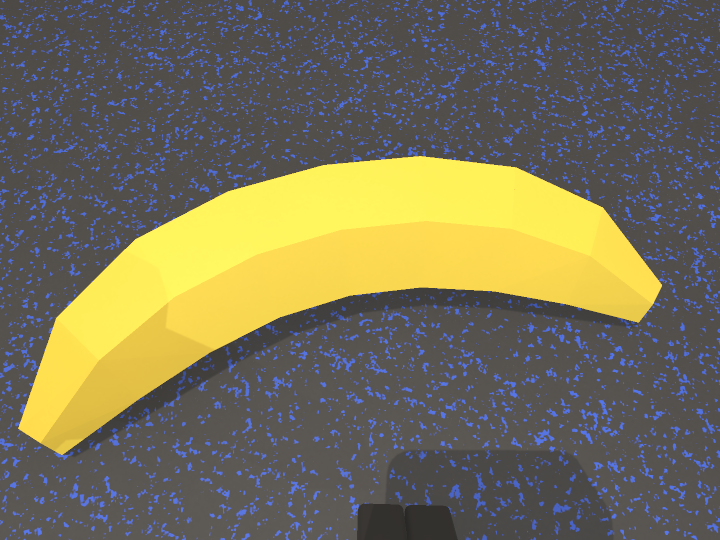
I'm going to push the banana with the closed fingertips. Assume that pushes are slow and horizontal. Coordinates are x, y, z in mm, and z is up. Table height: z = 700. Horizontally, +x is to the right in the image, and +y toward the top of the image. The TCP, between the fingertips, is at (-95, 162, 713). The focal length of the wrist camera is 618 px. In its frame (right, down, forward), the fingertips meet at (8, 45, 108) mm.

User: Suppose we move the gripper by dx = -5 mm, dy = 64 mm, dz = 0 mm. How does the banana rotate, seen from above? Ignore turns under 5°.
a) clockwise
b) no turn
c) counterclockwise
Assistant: c
